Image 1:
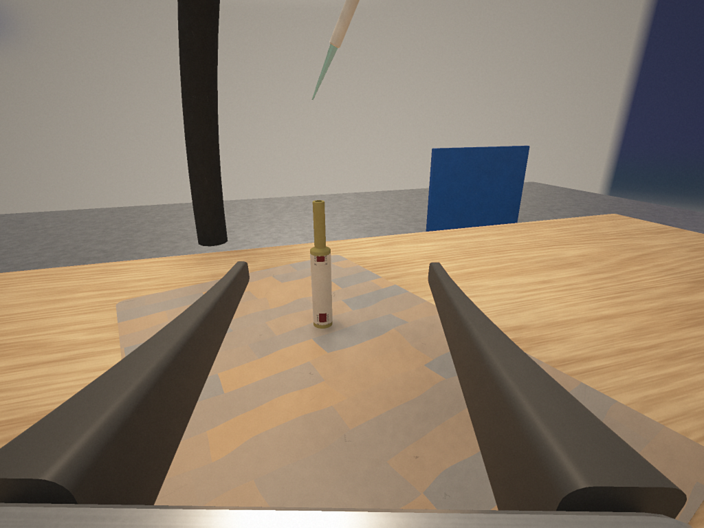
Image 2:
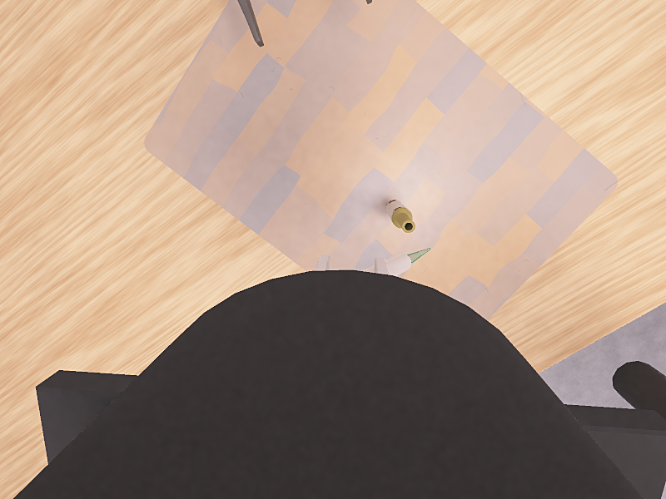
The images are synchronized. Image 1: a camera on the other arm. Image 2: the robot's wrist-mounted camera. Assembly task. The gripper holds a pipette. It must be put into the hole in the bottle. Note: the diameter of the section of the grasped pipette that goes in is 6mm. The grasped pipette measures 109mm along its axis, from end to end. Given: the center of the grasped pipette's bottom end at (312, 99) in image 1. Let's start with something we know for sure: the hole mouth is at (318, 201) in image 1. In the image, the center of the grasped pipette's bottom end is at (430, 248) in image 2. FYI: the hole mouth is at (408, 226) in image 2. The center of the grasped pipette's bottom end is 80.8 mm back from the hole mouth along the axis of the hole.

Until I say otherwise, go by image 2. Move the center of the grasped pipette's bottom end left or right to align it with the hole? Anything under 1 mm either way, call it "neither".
left
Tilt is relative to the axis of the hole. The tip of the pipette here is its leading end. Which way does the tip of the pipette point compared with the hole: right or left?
Right
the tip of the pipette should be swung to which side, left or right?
left
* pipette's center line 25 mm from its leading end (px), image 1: (325, 67)
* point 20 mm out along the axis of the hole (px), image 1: (317, 177)
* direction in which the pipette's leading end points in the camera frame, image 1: [-0.44, 0.75, 0.49]
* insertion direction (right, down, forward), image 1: [0.01, 0.93, 0.36]
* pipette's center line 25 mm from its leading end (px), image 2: (415, 256)
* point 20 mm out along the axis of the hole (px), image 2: (412, 231)
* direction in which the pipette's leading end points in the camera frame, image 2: [0.54, -0.16, 0.83]
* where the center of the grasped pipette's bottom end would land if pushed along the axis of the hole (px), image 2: (410, 225)
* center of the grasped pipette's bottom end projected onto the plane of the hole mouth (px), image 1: (316, 201)
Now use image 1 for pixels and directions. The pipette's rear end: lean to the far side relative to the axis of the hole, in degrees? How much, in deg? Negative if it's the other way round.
-15
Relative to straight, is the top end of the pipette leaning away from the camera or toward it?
It leans 15 degrees toward the camera.
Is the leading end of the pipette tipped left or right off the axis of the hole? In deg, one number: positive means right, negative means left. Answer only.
-25
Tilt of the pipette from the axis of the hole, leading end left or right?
left
